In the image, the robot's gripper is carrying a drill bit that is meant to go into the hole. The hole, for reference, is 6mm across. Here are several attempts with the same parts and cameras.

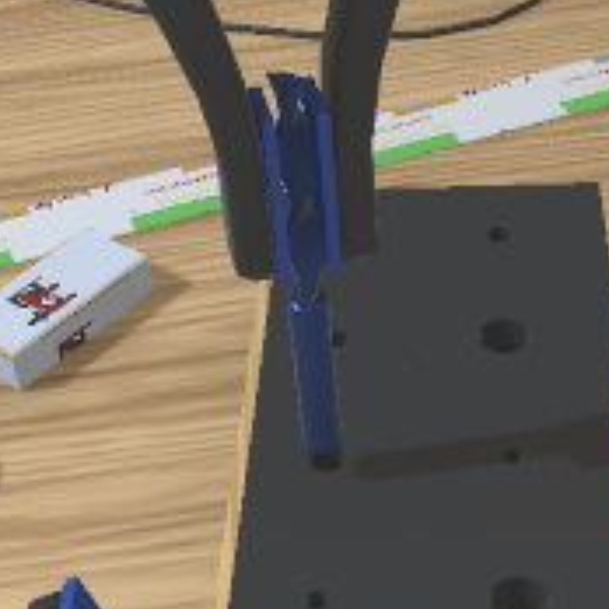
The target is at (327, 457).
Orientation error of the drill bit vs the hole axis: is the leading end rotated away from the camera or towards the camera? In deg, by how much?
Towards, 0.1 deg
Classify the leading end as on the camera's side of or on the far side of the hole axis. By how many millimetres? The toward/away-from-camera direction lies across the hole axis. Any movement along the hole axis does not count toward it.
Camera's side, 3.4 mm
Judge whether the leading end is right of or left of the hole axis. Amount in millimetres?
Left, 0.5 mm
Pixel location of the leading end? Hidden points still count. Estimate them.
(322, 442)
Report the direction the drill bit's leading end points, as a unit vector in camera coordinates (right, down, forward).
[0.10, 0.79, 0.61]

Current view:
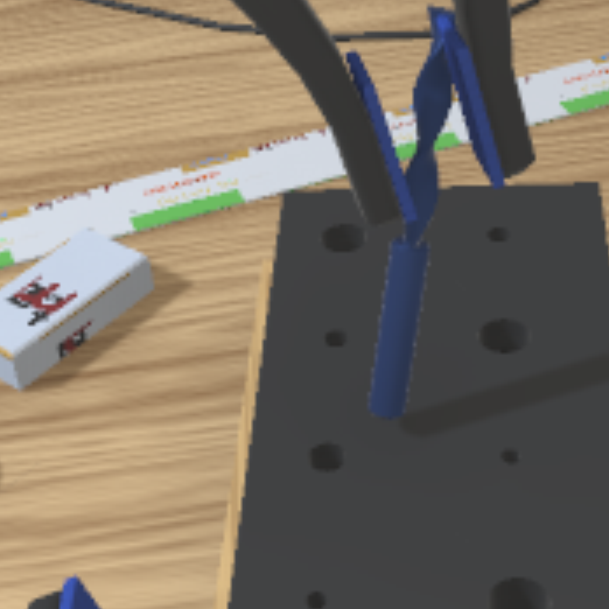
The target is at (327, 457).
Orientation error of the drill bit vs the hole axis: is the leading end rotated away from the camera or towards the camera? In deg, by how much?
Towards, 15.8 deg
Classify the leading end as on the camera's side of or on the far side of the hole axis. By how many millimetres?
Far side, 4.9 mm
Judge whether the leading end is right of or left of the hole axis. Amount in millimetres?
Right, 9.5 mm
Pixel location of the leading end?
(386, 412)
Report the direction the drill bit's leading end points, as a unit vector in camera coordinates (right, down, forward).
[-0.10, 0.92, 0.37]

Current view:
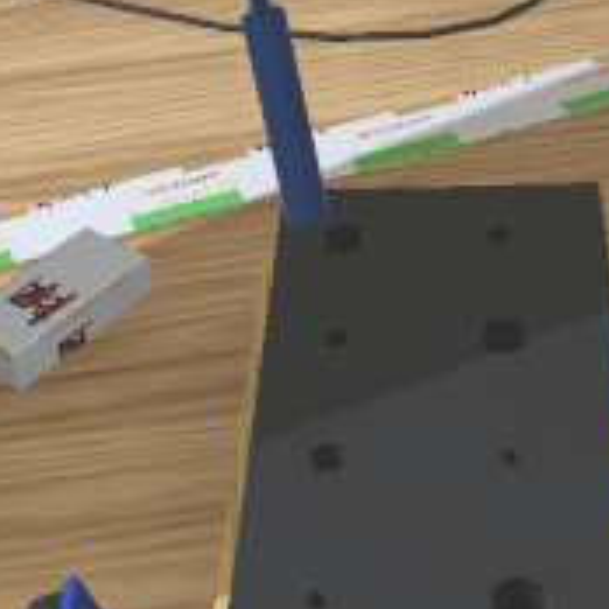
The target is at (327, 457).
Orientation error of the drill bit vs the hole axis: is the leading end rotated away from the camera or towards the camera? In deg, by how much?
Towards, 20.3 deg
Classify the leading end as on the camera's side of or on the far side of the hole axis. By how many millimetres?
Camera's side, 4.2 mm
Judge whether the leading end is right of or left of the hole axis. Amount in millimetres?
Right, 0.7 mm
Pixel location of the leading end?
(308, 219)
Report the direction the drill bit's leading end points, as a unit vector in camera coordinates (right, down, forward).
[0.22, 0.93, 0.29]

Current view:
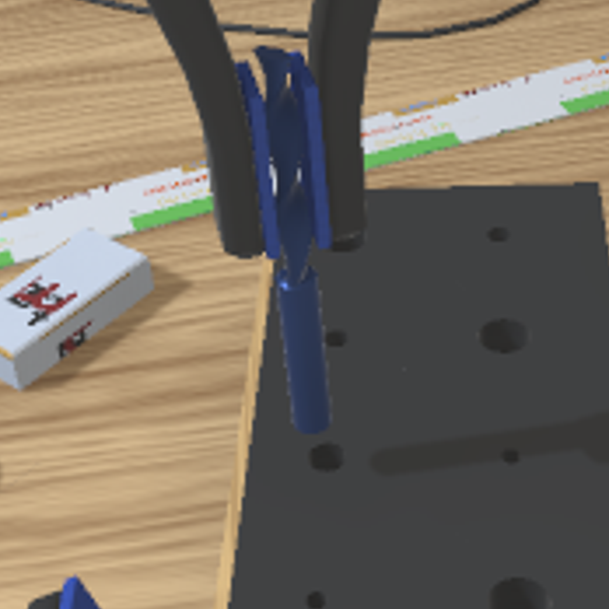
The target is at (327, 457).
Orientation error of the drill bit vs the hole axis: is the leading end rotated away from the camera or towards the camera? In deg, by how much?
0.0 deg
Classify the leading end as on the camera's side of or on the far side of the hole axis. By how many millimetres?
Camera's side, 2.9 mm
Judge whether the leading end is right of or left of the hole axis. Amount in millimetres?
Left, 1.7 mm
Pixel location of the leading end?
(312, 423)
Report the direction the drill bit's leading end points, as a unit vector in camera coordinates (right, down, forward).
[0.10, 0.79, 0.61]

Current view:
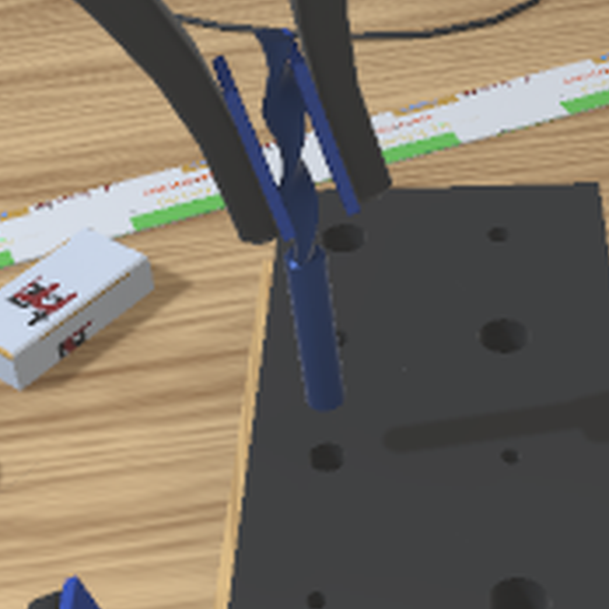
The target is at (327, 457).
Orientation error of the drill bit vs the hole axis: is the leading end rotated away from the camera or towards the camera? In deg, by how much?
Away, 0.3 deg
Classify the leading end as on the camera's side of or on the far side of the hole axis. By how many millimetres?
Far side, 1.5 mm
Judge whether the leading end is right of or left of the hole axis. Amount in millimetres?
Right, 0.7 mm
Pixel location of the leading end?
(326, 400)
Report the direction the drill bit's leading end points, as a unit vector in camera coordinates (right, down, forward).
[0.13, 0.78, 0.61]

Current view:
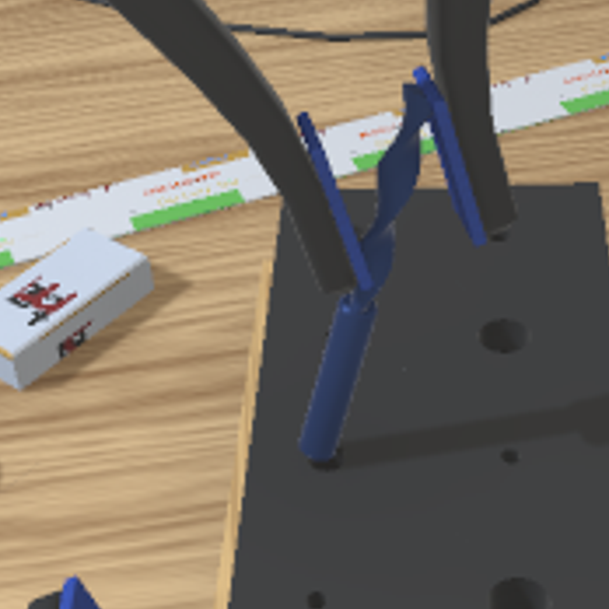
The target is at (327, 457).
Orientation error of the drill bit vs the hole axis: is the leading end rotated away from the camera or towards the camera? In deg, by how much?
Towards, 2.7 deg
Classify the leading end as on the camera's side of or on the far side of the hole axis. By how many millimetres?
Camera's side, 0.3 mm
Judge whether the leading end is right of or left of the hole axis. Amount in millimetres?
Left, 1.5 mm
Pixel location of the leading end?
(316, 450)
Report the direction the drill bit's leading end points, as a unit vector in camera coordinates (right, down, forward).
[-0.20, 0.81, 0.55]

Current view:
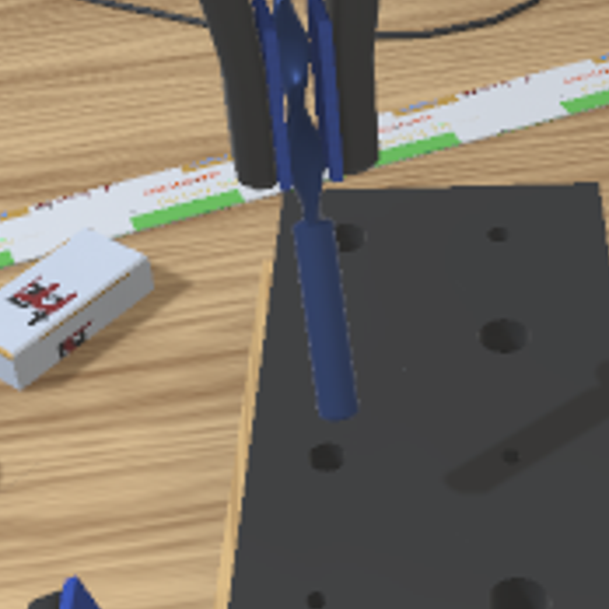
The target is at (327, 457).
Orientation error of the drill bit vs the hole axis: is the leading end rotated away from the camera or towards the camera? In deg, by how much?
Towards, 29.1 deg
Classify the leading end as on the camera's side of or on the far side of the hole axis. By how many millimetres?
Camera's side, 9.2 mm
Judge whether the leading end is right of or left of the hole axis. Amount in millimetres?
Right, 2.3 mm
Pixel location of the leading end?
(339, 416)
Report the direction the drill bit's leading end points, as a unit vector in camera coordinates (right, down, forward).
[0.14, 0.98, 0.14]

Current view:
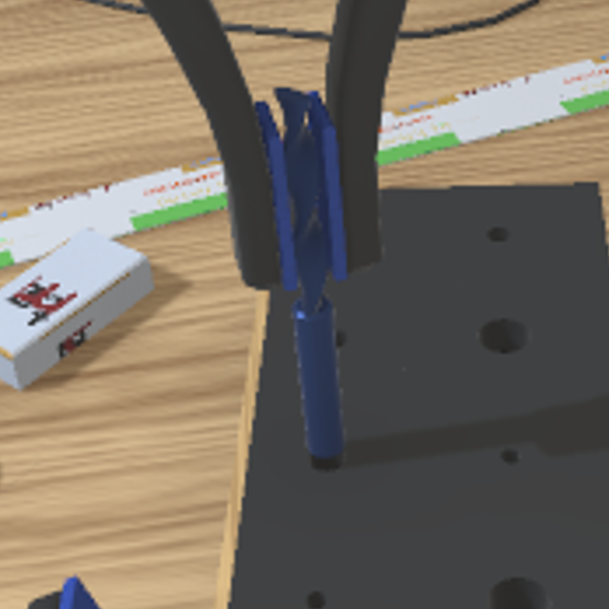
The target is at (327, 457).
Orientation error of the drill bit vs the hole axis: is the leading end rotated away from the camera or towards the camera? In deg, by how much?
0.0 deg
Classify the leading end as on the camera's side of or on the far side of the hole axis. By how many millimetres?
0.0 mm
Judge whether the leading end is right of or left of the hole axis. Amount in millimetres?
0.0 mm
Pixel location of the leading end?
(326, 446)
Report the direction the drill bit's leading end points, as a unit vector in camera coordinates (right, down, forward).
[0.10, 0.79, 0.61]
